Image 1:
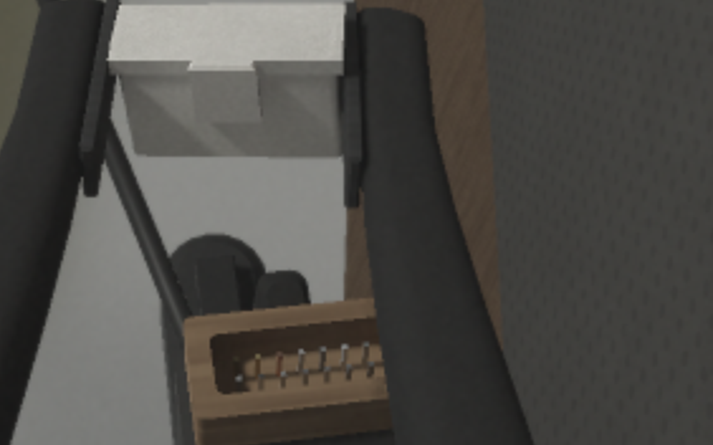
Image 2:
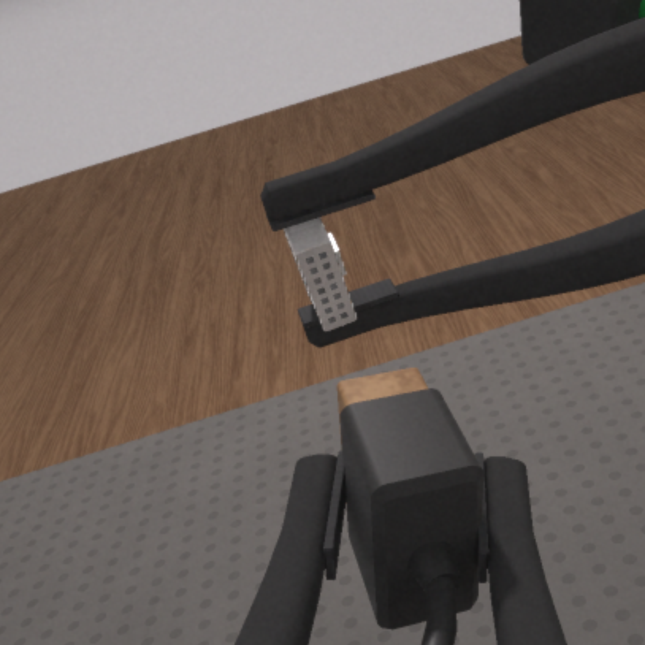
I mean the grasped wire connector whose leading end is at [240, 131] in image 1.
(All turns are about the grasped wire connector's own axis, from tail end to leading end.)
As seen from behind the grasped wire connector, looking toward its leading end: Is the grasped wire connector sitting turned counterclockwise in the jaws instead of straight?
No
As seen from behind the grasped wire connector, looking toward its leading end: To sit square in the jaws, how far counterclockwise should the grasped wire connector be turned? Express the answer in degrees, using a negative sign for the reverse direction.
3
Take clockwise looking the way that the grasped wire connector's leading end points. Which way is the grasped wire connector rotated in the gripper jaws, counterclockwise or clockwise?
Clockwise
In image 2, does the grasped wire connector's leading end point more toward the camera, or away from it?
Toward
